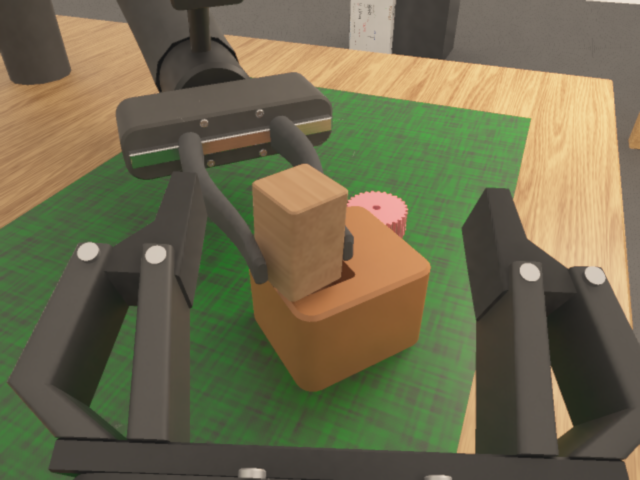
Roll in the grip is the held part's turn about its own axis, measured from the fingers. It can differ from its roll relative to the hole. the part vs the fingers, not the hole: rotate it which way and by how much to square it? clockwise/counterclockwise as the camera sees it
clockwise, 17.6°

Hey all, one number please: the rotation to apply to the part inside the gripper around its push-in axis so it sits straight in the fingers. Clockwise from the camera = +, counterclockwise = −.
17.6°

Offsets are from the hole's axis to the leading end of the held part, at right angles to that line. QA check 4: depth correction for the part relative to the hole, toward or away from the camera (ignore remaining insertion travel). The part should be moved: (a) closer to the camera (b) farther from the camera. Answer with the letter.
b

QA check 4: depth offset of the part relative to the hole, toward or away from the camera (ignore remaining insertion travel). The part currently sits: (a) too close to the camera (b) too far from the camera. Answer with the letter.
a

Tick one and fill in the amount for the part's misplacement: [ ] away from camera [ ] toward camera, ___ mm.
Toward camera, 7 mm

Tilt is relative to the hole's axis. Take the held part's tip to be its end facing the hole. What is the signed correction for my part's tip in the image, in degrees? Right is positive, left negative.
2.4°

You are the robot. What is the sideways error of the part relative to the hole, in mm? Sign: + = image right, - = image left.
-7 mm

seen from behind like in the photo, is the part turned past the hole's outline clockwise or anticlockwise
anticlockwise

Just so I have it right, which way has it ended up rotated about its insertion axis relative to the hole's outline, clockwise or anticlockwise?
Anticlockwise
